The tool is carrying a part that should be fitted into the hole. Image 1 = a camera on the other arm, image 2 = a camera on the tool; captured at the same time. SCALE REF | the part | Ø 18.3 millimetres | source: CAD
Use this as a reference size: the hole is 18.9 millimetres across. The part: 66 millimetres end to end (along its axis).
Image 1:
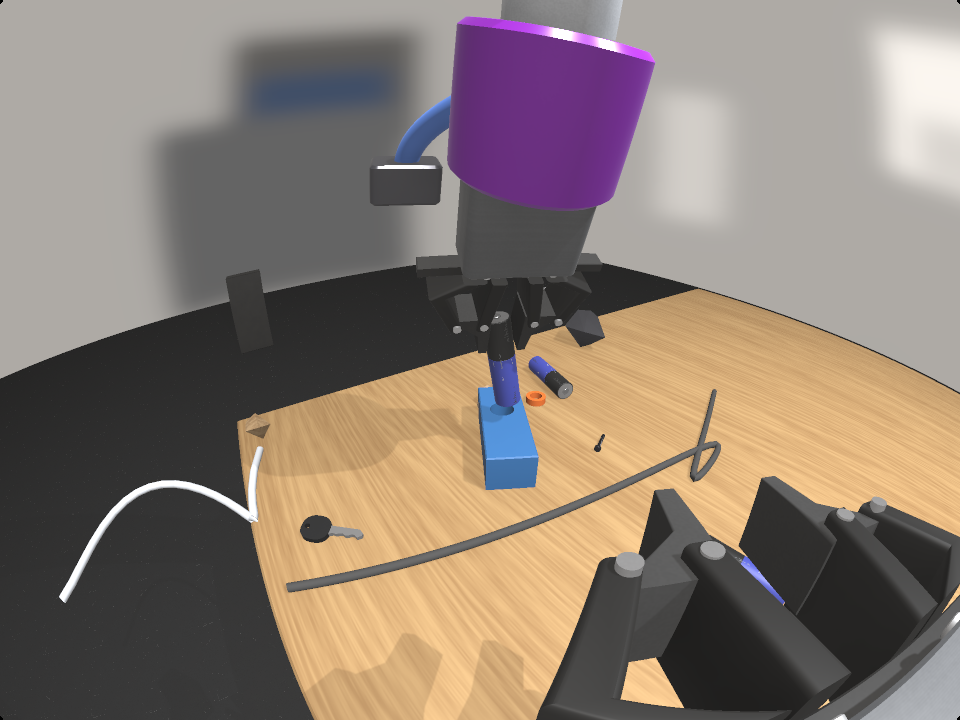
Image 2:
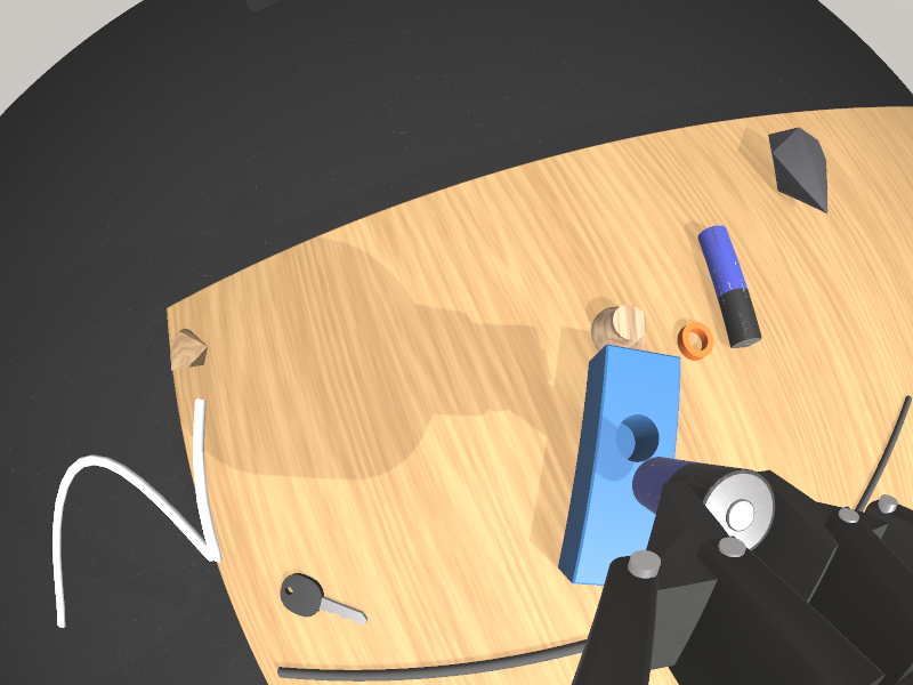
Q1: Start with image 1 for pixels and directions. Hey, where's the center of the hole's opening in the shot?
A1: (502,409)
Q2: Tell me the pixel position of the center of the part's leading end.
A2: (507,399)
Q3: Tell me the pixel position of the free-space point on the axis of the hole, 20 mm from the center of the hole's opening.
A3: (502,386)
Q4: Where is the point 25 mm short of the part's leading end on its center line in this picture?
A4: (503,370)
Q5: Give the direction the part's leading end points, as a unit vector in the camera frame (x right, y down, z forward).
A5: [0.15, 0.84, 0.52]
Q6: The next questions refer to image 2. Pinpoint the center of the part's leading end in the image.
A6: (657,483)
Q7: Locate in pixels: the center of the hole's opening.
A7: (638,438)
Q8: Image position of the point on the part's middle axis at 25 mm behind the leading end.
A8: (679,491)
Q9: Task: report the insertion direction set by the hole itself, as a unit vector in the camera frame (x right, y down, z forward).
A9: [0.05, 0.31, 0.95]
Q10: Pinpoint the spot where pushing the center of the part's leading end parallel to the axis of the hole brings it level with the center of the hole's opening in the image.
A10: (636,482)
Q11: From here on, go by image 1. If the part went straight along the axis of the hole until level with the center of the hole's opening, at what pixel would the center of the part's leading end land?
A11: (506,421)
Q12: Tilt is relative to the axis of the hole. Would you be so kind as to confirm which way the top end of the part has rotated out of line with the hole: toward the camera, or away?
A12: Toward
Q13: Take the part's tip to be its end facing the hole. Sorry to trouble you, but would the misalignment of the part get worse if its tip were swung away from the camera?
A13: Yes
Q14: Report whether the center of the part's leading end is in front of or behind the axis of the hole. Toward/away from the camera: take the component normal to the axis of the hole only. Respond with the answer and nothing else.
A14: in front
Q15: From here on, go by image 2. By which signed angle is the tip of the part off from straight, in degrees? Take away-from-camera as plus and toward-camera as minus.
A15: +10°
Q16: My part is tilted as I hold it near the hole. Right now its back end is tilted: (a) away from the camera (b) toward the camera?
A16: b
